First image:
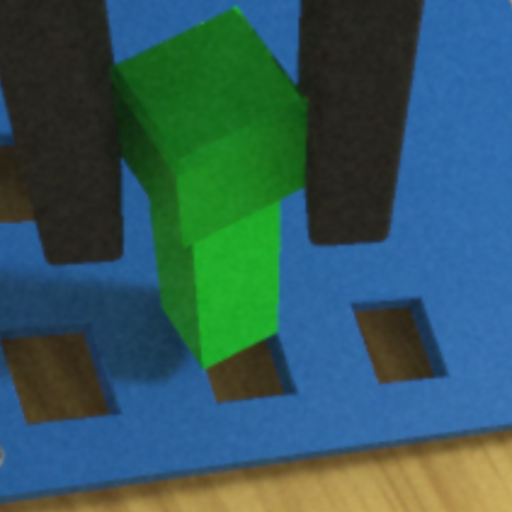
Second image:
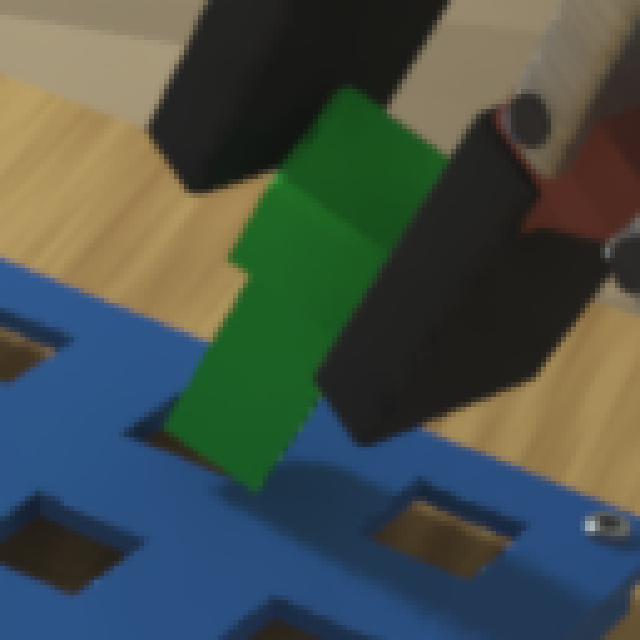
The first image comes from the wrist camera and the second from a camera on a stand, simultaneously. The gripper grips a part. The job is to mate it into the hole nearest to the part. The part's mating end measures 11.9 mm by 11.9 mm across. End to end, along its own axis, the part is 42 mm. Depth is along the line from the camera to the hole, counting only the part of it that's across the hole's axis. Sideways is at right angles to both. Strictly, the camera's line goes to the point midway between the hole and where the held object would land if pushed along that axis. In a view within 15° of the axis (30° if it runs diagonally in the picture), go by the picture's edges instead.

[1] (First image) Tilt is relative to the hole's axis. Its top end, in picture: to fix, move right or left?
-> right
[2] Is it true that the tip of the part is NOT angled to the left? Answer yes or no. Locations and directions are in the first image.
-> yes
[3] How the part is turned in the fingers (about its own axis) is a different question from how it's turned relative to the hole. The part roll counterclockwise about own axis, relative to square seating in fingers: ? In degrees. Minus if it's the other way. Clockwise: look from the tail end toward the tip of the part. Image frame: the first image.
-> 27
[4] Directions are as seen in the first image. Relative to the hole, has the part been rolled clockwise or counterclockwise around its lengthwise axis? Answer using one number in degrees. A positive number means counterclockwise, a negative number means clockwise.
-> 9
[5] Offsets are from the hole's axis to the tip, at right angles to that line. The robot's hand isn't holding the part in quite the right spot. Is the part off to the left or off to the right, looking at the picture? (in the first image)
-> It's off to the left.
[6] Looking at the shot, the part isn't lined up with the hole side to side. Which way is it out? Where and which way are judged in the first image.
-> Left
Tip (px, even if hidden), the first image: x=219, y=322
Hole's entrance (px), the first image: x=242, y=354
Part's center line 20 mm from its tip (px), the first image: x=214, y=223
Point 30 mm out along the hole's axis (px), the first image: x=352, y=227
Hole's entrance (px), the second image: x=210, y=430
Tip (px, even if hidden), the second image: x=232, y=428
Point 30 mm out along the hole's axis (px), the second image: x=237, y=169
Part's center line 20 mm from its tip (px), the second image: x=300, y=316
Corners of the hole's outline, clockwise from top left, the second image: x=123, y=432, x=192, y=384, x=297, y=427, x=230, y=477
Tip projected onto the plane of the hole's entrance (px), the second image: x=229, y=457
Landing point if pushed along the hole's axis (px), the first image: x=209, y=335
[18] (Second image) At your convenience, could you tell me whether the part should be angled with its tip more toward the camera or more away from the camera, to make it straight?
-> Toward
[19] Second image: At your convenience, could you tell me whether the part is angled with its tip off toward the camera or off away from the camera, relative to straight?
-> Away
